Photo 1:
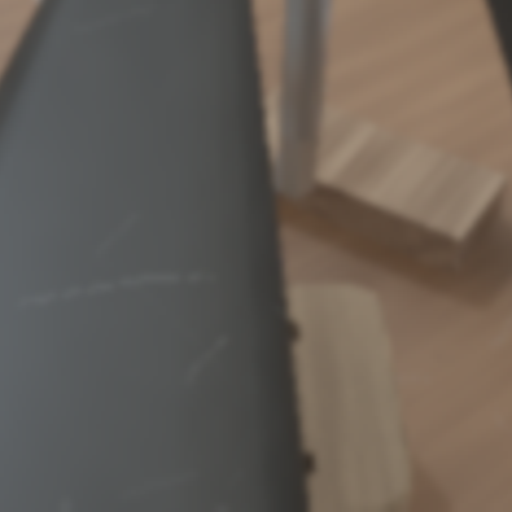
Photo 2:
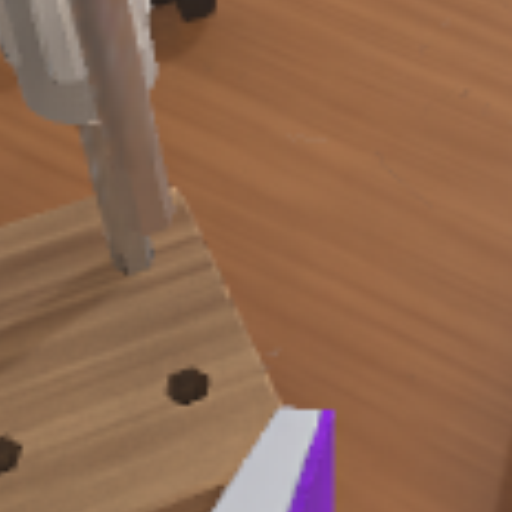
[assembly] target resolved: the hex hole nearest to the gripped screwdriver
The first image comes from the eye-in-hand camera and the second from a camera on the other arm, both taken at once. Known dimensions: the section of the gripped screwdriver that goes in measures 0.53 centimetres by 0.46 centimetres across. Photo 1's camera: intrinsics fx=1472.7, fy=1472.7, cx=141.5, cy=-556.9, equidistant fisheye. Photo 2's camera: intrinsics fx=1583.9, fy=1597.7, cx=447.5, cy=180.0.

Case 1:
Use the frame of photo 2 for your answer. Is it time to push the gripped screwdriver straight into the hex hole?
Yes. It's lined up and straight, so guide it straight in.
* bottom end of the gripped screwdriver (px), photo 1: [294, 185]
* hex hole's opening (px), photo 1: [281, 331]
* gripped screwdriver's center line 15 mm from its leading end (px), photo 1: [301, 95]
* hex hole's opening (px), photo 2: [187, 386]
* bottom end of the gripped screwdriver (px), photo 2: [150, 220]
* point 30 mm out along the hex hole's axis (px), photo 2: [147, 211]
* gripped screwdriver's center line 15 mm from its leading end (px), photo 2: [125, 115]
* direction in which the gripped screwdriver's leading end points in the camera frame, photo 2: [0.03, 0.70, 0.72]
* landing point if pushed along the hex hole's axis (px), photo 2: [188, 385]
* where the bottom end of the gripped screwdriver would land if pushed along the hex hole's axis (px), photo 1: [281, 331]
